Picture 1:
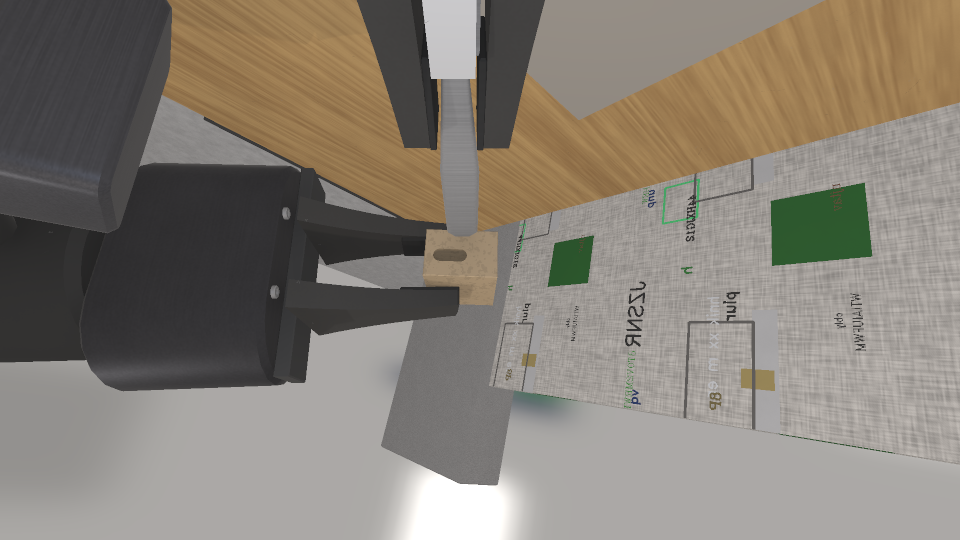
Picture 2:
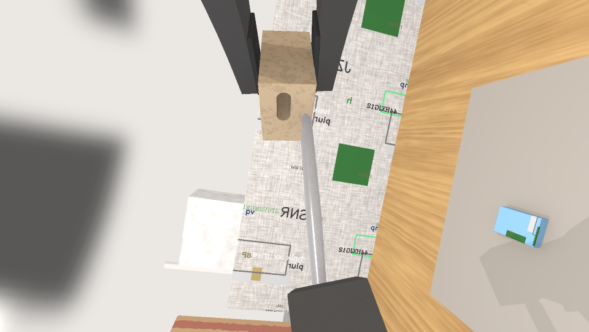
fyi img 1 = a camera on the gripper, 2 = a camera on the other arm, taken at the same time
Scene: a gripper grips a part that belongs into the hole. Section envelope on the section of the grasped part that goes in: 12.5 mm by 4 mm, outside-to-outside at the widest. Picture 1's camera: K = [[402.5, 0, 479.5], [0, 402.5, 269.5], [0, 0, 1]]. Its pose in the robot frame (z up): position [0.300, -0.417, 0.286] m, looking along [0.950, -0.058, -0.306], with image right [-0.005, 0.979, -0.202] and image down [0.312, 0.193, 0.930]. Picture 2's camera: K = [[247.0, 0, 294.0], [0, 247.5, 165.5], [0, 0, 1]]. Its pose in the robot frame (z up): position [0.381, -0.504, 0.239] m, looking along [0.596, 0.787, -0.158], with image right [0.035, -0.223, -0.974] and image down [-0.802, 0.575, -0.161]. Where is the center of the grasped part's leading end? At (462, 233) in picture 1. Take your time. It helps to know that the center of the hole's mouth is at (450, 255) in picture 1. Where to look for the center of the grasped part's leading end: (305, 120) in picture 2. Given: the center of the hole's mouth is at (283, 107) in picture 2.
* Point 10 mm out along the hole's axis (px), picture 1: (448, 244)
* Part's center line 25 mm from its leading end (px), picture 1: (461, 202)
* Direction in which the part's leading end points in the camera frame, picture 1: [-0.02, 0.38, 0.93]
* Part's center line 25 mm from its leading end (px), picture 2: (309, 171)
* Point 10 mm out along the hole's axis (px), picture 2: (283, 125)
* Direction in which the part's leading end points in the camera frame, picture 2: [-0.03, -0.81, 0.58]
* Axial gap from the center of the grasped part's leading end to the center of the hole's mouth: 2 mm
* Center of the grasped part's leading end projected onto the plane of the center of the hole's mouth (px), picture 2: (305, 116)
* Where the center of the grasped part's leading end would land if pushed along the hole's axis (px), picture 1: (462, 236)
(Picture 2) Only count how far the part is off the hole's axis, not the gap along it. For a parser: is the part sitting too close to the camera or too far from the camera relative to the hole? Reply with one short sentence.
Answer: It is too far from the camera.
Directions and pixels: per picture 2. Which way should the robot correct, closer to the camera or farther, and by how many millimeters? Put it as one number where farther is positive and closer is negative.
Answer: -6 mm
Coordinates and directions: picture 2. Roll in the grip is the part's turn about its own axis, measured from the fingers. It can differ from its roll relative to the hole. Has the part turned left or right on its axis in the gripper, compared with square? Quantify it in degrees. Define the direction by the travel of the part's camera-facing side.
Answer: 0°
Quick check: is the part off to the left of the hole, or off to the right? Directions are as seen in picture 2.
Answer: It's off to the right.
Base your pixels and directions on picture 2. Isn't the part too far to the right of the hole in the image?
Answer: Yes
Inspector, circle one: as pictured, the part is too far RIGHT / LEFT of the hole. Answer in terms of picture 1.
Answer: Right
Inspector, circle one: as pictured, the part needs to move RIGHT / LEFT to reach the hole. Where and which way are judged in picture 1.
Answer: Left
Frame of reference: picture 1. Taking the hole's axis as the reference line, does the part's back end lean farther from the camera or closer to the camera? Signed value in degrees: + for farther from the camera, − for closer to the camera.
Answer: 0
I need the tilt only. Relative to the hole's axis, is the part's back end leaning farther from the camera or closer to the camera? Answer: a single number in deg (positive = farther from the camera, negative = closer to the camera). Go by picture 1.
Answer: 0
